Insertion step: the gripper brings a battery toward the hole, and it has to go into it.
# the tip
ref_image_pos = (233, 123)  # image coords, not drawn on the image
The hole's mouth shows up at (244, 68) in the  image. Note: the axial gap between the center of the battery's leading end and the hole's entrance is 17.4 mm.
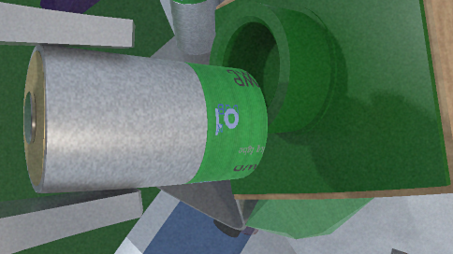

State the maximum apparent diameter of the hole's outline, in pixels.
95 px

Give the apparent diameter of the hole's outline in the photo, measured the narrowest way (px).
57 px

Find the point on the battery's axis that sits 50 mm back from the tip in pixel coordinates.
(74, 119)

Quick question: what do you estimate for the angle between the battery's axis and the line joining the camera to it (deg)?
53.7°

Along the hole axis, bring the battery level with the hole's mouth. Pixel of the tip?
(275, 121)

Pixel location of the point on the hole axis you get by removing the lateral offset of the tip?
(204, 66)

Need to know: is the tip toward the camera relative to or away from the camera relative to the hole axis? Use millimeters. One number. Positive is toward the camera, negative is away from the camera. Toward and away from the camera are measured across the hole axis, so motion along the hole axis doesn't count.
16.4

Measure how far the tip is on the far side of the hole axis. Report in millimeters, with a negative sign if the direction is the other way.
-16.4

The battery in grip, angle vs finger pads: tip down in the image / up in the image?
down

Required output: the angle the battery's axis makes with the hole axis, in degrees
2.9°
